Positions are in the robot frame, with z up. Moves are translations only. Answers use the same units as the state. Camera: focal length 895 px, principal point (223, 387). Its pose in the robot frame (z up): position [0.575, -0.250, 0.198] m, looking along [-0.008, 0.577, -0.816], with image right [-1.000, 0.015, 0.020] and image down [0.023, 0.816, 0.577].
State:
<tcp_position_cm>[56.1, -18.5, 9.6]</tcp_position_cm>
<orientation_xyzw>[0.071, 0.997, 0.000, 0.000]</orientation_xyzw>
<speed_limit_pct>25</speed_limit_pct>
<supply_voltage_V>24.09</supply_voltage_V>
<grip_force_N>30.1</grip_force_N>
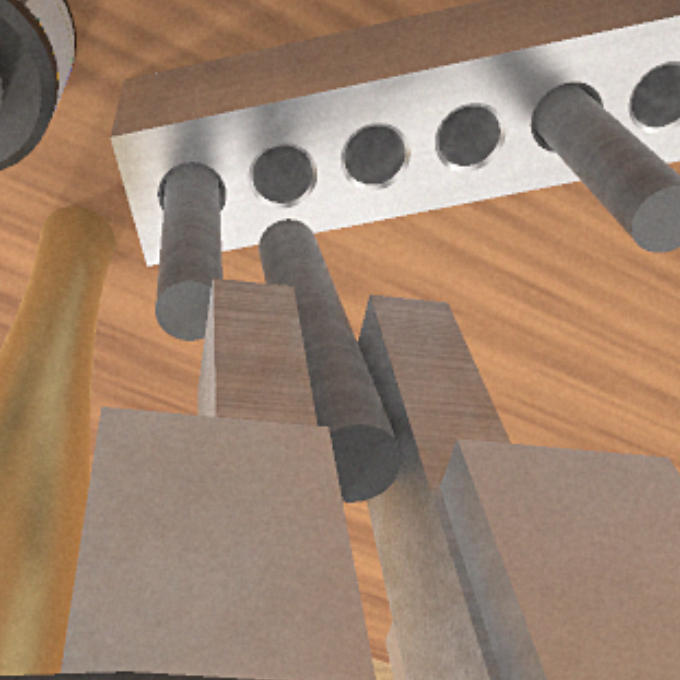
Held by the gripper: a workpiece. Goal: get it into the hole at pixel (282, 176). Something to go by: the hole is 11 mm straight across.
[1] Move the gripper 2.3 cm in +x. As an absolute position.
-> [58.4, -18.5, 9.6]
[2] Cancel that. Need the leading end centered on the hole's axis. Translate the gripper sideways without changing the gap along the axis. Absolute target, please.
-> [56.1, -19.1, 9.6]
